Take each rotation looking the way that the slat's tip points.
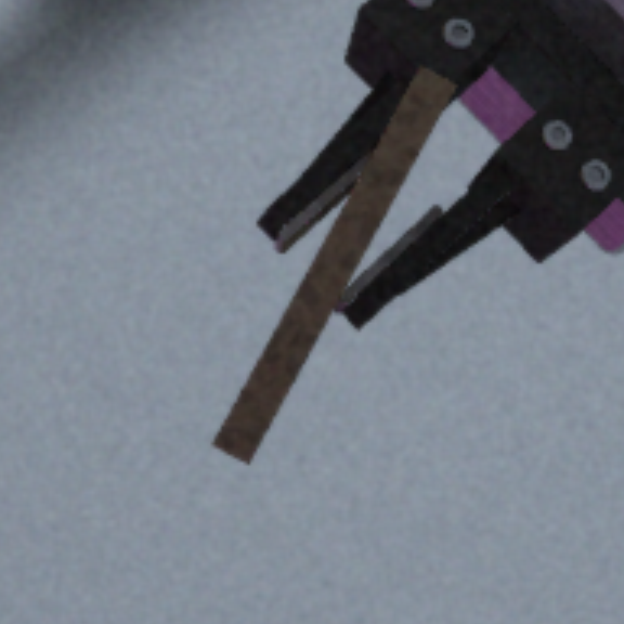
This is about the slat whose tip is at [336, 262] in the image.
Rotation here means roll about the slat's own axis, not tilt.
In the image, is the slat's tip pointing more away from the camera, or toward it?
Toward

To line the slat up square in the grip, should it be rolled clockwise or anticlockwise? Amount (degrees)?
Anticlockwise, 18°
